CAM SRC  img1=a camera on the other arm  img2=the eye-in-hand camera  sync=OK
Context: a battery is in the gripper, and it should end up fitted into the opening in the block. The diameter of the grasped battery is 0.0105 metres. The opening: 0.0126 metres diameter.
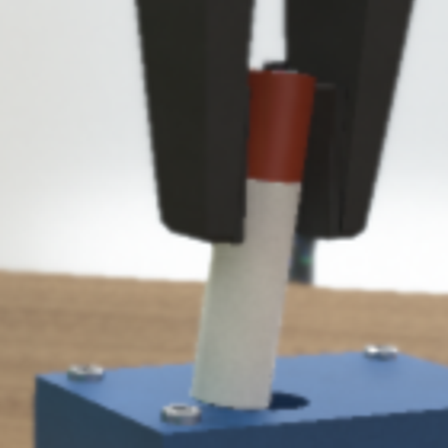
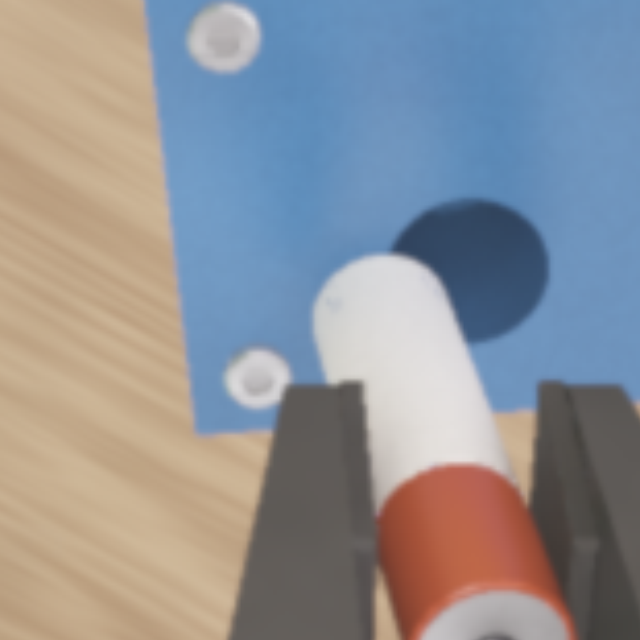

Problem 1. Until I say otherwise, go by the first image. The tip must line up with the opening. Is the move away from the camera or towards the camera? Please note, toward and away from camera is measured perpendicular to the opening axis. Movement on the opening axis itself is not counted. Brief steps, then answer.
The first image: tip at x=229, y=403, opening at x=263, y=400
The second image: tip at x=379, y=314, opening at x=467, y=273
Let g be the gap along the axis, d the offset away from the first image's camera, and s the offset to the right in the first image
s ≈ -4.5 mm
In the first image it looks -0.6 mm out along the axis: 0.98 g + 0.21 d = -0.6
In the second image it looks 1.9 mm out along the axis: 0.47 g - 0.69 d + 0.55 s = 1.9
Solving: g = 0.7 mm, d = -5.9 mm
Final answer: away
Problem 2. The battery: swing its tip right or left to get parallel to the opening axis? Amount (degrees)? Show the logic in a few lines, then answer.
Tip at x=229, y=403
30 mm back along its center line: x=260, y=179
If it were straight, that would be at x=238, y=177
The difference has a component of 22.7 px right
At about 7.74 px/mm, that's 22.7 / 7.74 = 2.9 mm
Its tail end leans asin(2.9 / 30) = 6° that way, so its tip points left
Final answer: right, 6°
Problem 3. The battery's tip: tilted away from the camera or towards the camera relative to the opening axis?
towards
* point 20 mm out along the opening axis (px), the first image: x=269, y=254
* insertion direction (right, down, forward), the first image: [-0.01, 0.98, 0.18]
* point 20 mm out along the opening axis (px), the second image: x=490, y=405
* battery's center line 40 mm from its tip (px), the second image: x=479, y=617
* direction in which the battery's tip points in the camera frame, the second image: [-0.11, -0.53, 0.84]
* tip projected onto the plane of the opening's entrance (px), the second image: x=379, y=310
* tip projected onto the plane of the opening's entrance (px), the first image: x=228, y=407
